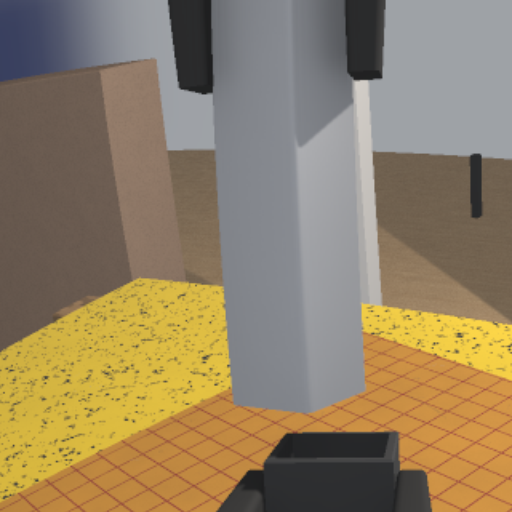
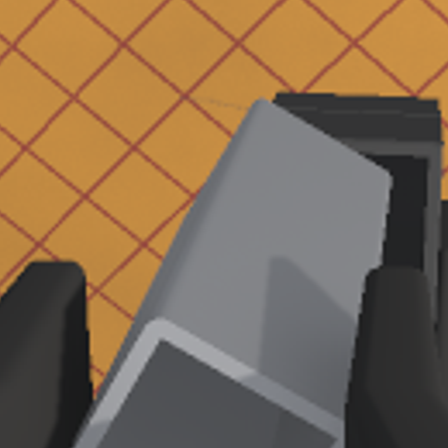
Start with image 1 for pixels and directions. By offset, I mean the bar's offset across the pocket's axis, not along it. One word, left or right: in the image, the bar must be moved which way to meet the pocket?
right
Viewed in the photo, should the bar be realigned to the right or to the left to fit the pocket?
Right
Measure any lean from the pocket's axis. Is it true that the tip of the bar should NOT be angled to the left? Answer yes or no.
no
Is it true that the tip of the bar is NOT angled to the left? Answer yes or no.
yes
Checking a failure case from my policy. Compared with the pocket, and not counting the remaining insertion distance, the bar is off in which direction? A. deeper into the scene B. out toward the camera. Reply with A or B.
A
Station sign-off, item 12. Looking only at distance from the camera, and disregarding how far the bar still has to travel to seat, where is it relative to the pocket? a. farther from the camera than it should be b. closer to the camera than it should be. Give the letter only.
a
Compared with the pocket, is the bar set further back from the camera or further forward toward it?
Further back
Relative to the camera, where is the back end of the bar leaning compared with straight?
Toward the camera
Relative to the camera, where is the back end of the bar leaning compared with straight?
Toward the camera
